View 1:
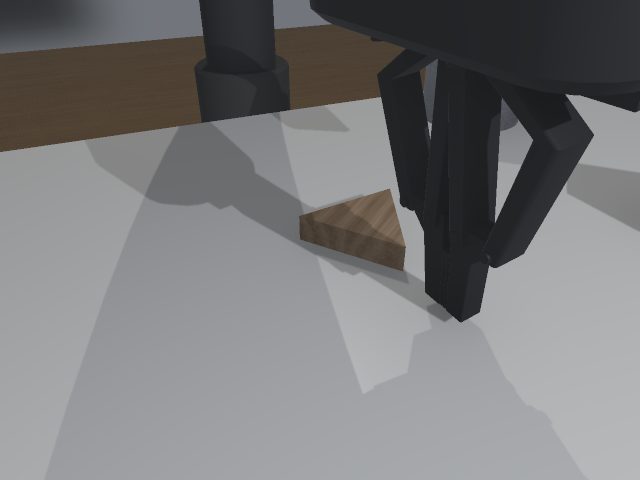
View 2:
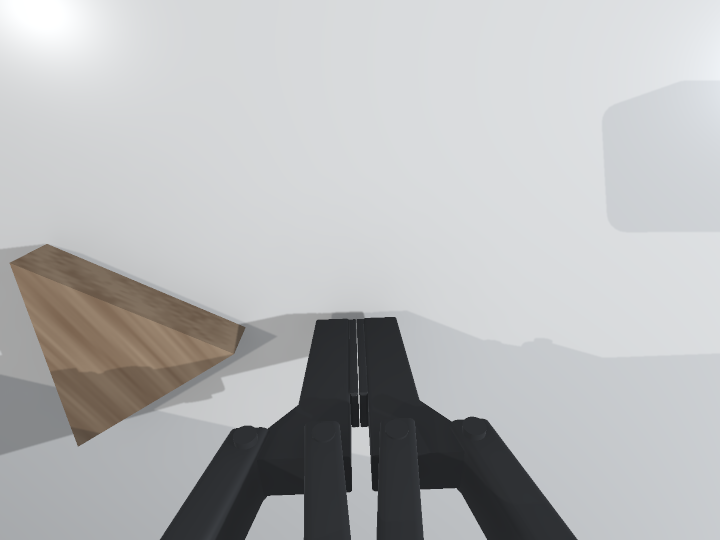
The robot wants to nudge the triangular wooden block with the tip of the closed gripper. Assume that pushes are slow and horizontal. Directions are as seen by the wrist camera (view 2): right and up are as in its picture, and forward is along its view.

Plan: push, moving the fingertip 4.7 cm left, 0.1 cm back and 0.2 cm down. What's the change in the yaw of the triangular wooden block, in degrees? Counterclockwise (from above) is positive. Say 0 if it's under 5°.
0
